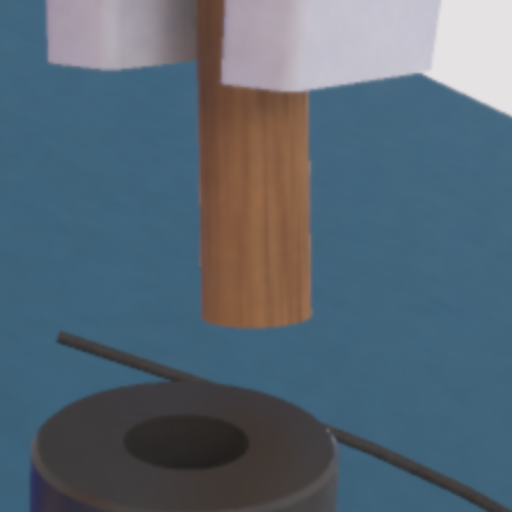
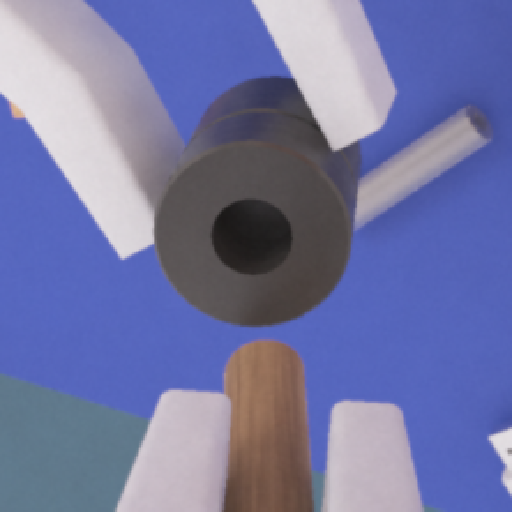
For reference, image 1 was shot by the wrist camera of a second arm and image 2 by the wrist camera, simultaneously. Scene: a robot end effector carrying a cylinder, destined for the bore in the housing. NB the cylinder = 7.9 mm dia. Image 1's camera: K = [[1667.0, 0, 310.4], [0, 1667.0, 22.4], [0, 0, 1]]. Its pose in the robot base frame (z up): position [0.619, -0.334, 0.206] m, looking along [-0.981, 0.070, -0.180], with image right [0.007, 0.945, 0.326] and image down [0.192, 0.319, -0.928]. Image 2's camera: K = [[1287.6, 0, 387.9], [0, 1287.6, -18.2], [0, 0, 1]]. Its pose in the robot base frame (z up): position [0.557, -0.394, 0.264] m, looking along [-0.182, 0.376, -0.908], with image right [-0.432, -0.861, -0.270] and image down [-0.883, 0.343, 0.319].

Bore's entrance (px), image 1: [186, 441]
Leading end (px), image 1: [256, 315]
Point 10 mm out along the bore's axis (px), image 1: [192, 295]
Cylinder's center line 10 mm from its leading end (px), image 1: [254, 176]
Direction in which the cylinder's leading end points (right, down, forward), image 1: [0.02, 1.00, 0.04]
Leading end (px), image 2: [264, 373]
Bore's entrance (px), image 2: [251, 237]
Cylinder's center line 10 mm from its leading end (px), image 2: [266, 439]
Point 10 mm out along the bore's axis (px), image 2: [238, 281]
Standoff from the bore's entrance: 4.2 mm
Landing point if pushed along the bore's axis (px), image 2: [269, 352]
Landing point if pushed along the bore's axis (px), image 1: [253, 370]

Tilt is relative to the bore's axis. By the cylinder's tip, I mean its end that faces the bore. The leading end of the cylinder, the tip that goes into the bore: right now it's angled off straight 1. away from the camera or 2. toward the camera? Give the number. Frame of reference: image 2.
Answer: 2

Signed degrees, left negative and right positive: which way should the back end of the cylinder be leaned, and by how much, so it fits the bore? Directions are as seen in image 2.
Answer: -9°

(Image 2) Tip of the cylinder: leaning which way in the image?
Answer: Left

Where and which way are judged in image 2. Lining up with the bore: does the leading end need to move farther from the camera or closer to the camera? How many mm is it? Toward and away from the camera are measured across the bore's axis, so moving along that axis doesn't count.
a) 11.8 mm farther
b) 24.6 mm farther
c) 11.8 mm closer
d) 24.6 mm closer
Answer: c
